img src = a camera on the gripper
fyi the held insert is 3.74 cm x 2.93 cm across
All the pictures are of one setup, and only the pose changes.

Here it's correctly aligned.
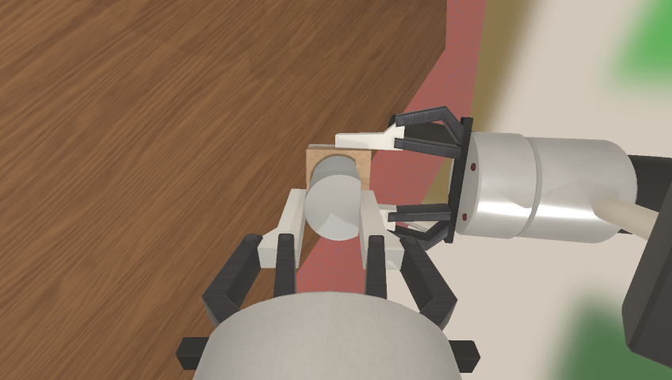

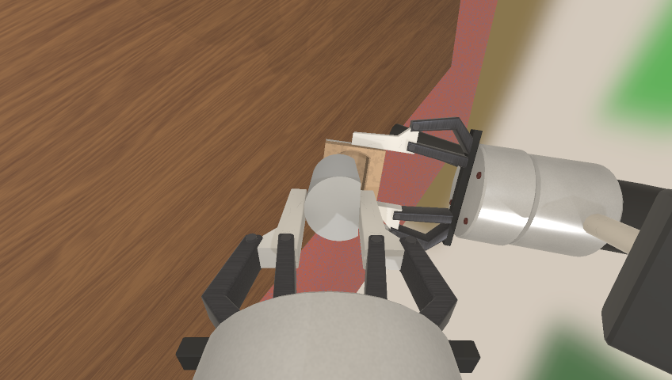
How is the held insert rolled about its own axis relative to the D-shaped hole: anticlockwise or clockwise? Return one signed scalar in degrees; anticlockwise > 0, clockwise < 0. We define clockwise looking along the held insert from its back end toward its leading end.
+6
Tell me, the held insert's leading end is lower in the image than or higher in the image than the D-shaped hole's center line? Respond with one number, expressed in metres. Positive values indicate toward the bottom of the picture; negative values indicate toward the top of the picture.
-0.0009
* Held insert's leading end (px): (338, 179)
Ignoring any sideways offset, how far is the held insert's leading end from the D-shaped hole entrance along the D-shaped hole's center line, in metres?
Can't tell exactly when looking along the axis: probably 0.0050 to 0.0270 m. A side view would help.

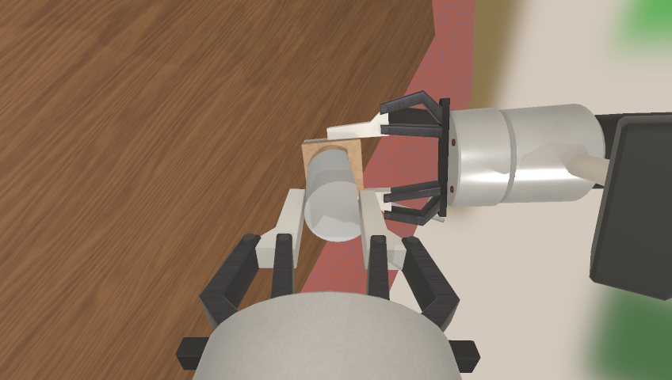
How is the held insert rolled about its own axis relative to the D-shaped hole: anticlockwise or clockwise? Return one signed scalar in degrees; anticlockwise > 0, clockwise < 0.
+3
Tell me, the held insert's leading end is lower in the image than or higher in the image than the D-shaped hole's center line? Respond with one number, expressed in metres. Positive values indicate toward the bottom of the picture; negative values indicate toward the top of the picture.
-0.0023
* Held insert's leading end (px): (333, 174)
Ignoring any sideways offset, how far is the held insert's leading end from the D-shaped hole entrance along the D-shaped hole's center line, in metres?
Can't tell exactly when looking along the axis: probably 0.0130 to 0.0360 m. A side view would help.

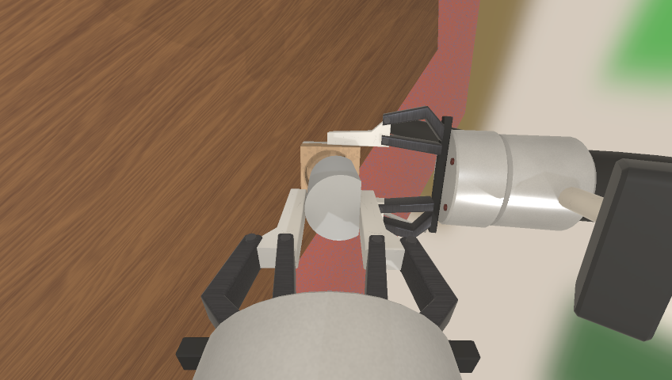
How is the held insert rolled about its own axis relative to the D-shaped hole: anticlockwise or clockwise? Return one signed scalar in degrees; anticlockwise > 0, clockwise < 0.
0
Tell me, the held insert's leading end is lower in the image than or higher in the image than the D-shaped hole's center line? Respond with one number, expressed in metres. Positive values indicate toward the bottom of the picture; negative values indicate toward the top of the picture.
-0.0004
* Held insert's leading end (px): (335, 181)
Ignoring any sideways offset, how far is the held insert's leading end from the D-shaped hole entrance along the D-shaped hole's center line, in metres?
Can't tell exactly when looking along the axis: probably 0.0090 to 0.0320 m. A side view would help.

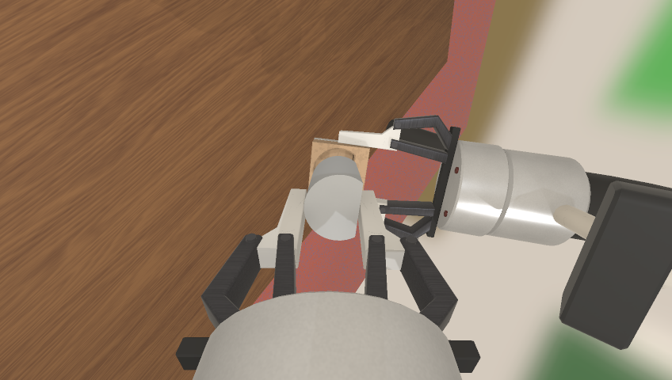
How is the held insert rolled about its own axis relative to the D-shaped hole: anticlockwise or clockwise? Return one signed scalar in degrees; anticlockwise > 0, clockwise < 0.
0
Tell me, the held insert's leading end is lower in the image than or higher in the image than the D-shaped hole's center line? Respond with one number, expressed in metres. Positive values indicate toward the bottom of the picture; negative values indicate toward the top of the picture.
0.0000
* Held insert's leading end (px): (337, 181)
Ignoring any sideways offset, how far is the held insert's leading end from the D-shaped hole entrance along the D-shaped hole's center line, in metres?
Can't tell exactly when looking along the axis: probably 0.0170 to 0.0400 m. A side view would help.

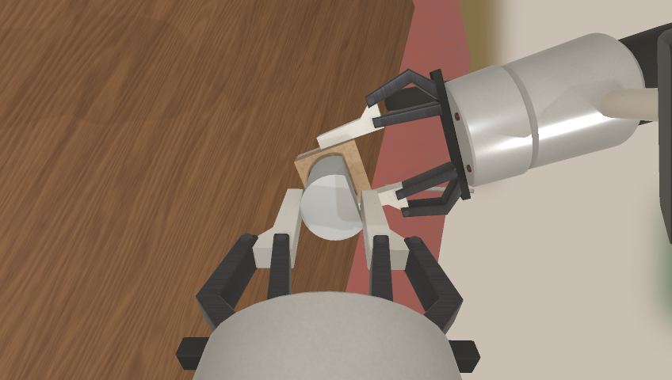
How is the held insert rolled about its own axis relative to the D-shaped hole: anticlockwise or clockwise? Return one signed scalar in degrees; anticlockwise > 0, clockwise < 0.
0
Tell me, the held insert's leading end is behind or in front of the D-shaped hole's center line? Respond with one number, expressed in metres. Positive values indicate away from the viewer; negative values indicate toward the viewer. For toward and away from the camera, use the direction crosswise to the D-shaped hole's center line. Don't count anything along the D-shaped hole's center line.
+0.0006
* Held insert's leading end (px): (335, 181)
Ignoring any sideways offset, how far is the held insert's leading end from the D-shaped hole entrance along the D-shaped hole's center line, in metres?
Can't tell exactly from this far: probably 0.0000 to 0.0150 m. A closer look would help.

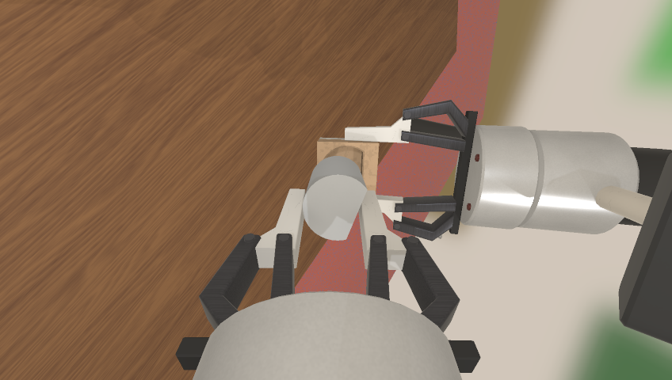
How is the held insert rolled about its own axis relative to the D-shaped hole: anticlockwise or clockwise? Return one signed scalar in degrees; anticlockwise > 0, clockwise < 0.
-19
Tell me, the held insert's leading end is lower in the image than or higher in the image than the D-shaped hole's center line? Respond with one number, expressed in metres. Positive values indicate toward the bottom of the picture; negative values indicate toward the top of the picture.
+0.0040
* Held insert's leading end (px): (336, 181)
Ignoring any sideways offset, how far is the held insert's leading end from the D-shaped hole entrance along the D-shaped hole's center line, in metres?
Can't tell exactly when looking along the axis: probably 0.0040 to 0.0260 m. A side view would help.

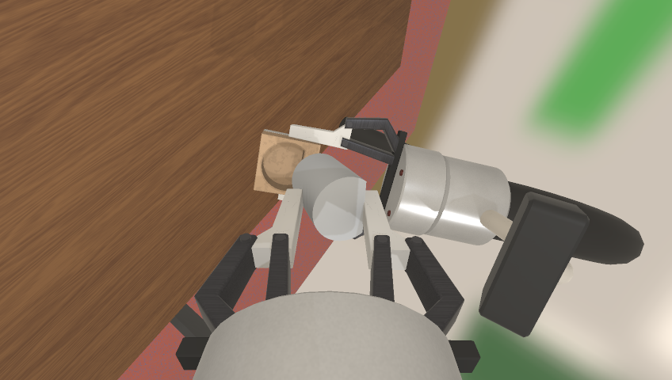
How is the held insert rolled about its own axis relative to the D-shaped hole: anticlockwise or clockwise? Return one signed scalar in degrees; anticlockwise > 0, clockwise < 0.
+11
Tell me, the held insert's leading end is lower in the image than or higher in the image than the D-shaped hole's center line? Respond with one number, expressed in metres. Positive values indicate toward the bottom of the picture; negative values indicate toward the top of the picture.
+0.0020
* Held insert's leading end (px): (318, 179)
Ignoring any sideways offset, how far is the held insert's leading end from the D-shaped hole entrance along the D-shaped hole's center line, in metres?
Can't tell exactly when looking along the axis: probably 0.0190 to 0.0420 m. A side view would help.
